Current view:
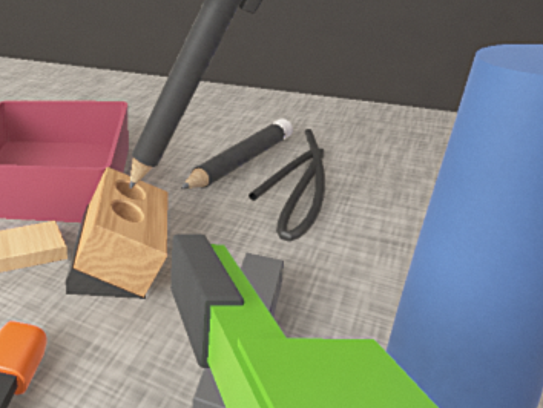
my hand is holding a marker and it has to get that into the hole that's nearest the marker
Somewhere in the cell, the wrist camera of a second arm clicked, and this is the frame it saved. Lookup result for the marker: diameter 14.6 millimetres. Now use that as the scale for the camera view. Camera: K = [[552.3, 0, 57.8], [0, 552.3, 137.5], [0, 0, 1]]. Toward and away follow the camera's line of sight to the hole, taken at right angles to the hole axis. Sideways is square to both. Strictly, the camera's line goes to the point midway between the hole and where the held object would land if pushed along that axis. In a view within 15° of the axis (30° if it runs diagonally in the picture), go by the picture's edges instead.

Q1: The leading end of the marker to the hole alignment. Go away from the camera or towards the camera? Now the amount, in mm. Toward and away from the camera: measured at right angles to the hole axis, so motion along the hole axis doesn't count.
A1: 0.1 mm away
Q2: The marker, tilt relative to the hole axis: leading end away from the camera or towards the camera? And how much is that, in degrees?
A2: 0 degrees
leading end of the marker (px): (130, 187)
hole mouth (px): (130, 189)
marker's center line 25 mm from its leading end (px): (150, 148)
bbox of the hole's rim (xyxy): [116, 180, 144, 199]
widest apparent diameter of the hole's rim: 31 px
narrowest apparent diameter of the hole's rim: 14 px
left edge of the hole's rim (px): (116, 182)
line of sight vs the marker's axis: 62 degrees
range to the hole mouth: 29.5 cm
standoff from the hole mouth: 1.3 mm
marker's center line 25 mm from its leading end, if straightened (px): (150, 148)
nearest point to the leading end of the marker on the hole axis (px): (131, 187)
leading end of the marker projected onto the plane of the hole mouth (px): (129, 189)
